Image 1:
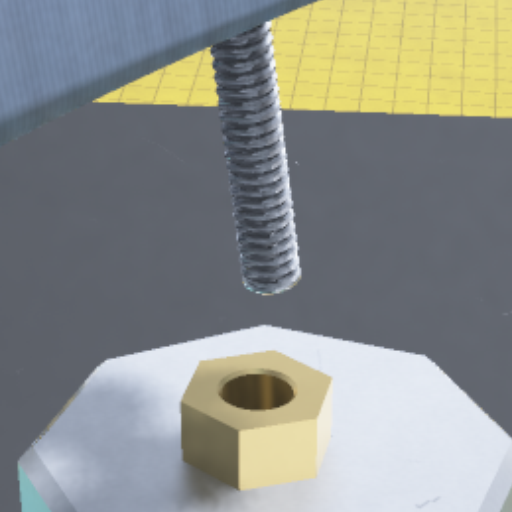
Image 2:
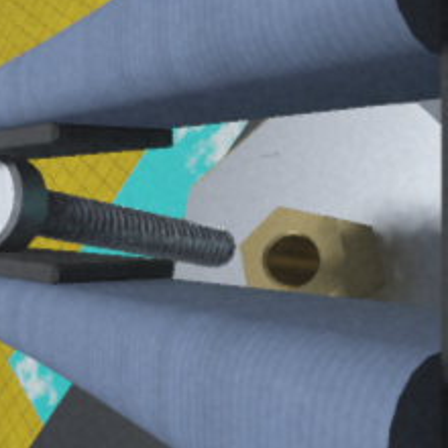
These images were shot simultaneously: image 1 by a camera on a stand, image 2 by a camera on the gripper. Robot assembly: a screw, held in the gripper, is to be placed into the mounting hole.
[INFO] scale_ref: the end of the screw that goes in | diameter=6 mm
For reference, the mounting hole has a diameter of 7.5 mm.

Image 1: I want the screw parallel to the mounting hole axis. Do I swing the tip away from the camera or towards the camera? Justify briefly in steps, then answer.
If it were straight, the screw would be seen about 62° from end-on
It's seen about 58° from end-on
Its tail end leans 62 - 58 = 4° towards the camera, so its tip points away from the camera
Answer: towards
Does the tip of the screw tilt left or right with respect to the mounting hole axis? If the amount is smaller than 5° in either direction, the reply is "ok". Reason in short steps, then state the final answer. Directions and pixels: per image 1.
Tip at (271, 279)
20 mm back along its center line: (247, 94)
If it were straight, that would be at (273, 87)
The difference has a component of 25.5 px left
At about 10.74 px/mm, that's 25.5 / 10.74 = 2.4 mm
Its tail end leans asin(2.4 / 20) = 7° that way, so its tip points right
Answer: right
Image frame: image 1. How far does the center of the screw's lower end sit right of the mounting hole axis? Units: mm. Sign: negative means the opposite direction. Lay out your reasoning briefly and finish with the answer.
Tip at (271, 279), mounting hole at (257, 389)
Gap along the axis ≈ 12.2 mm
Pushed straight in, it lands at (271, 385)
Its miss has a component of 13.7 px right
Scale that way ≈ 9.63 px/mm
Offset = 13.7 / 9.63 = 1.4 mm
Answer: 1.4
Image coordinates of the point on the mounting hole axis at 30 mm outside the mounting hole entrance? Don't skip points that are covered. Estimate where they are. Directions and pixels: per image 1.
(257, 113)
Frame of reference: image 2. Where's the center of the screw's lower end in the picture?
(215, 247)
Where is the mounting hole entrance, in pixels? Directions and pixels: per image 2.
(290, 259)
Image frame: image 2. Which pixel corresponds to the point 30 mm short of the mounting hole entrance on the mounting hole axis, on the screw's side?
(124, 230)
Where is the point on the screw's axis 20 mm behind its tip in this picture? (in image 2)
(118, 228)
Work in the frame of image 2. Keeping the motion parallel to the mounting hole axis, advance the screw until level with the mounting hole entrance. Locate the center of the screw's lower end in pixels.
(278, 258)
